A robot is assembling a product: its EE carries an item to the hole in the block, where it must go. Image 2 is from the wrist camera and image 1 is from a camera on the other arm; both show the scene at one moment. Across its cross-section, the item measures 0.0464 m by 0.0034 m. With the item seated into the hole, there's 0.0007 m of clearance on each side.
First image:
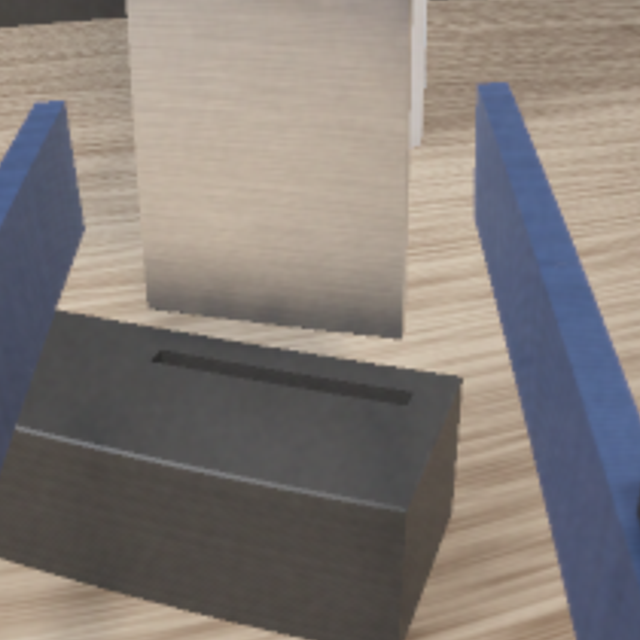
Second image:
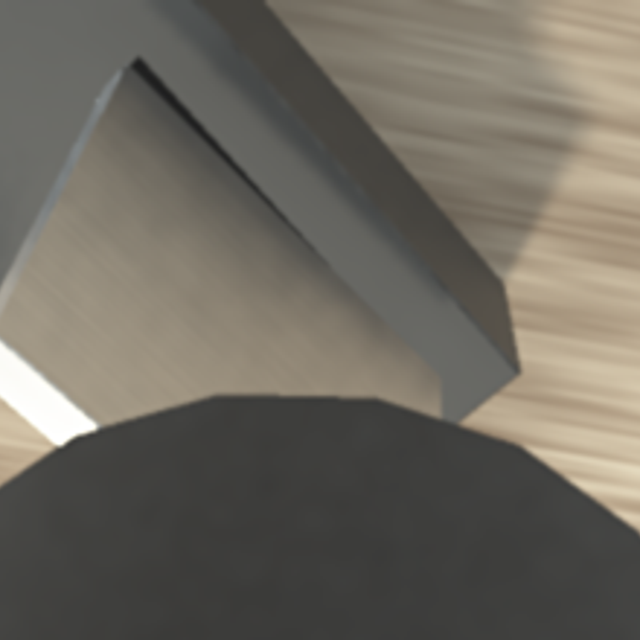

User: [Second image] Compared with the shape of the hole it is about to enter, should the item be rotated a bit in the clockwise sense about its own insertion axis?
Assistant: Yes
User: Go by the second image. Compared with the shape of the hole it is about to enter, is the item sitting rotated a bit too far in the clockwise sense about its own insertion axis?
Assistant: No
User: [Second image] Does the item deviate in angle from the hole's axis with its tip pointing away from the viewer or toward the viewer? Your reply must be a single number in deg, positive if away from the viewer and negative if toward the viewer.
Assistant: -1
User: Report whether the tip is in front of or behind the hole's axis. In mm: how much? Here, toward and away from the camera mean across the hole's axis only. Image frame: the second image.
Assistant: 3.3 mm in front
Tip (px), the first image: (273, 320)
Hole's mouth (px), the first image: (278, 377)
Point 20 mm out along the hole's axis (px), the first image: (277, 274)
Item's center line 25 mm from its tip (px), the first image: (269, 187)
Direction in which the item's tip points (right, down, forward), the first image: [0.00, 0.93, 0.36]
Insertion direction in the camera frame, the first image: [-0.01, 0.94, 0.34]
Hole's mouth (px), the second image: (277, 238)
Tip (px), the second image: (280, 238)
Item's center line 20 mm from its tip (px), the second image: (268, 307)
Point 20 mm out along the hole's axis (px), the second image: (270, 302)
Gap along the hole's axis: 9.6 mm
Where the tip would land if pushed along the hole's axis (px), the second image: (283, 210)
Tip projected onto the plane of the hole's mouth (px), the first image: (273, 368)
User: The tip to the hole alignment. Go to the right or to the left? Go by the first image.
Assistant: Right
